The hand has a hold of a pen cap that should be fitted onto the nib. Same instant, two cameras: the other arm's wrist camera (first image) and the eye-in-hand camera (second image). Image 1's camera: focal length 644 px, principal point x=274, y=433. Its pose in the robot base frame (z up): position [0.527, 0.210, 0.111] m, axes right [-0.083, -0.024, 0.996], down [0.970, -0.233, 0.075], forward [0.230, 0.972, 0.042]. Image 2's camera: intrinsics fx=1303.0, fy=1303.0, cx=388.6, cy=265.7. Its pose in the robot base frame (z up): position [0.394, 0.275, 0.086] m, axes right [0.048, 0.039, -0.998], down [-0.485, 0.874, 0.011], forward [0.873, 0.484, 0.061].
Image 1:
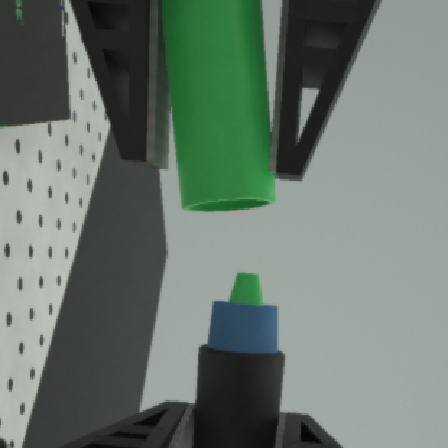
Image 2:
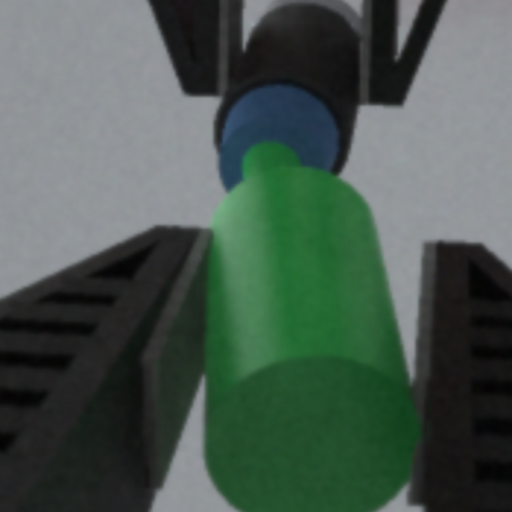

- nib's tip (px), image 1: x=248, y=273
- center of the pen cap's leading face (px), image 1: x=229, y=205
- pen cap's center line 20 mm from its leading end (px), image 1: x=219, y=90
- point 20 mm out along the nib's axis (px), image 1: x=257, y=162
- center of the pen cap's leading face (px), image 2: x=293, y=242
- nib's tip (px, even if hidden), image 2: x=265, y=190
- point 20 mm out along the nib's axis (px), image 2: x=237, y=277
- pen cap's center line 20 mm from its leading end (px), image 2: x=303, y=344
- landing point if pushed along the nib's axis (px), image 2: x=305, y=192
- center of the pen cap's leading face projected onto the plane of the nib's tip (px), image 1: x=224, y=270
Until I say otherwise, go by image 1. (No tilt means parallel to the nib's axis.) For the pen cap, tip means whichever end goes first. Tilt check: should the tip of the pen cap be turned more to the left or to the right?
left
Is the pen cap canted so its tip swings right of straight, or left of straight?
Right
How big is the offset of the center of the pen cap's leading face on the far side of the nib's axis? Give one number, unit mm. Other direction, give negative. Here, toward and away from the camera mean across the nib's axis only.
0.5
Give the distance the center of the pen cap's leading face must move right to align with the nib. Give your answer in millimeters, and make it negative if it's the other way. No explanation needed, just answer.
4.6
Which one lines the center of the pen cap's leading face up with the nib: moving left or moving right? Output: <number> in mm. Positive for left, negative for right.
-4.6
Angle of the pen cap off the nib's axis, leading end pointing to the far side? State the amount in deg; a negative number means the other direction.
-1
